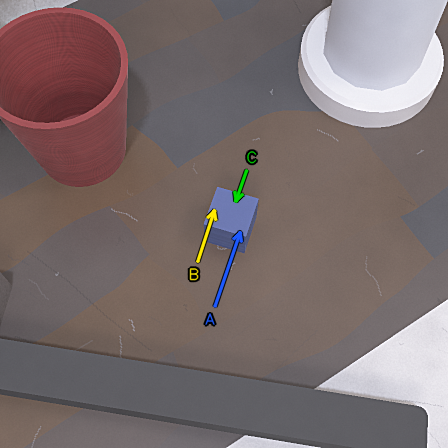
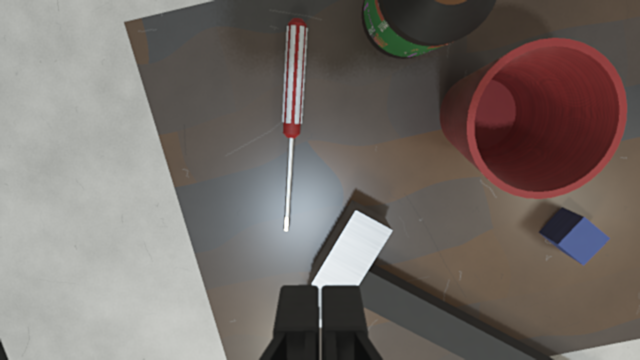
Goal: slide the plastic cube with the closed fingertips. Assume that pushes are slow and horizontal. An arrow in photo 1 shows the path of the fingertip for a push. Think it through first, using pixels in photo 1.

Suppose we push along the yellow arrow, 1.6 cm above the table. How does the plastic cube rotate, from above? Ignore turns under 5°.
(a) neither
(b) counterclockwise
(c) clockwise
Center of mass: [231, 220]
Path: [197, 261] to [214, 210]
Looking along the push, its line passes 1.0 cm left of the center of mass.
Pushing on the left turns it clockwise.
Answer: c
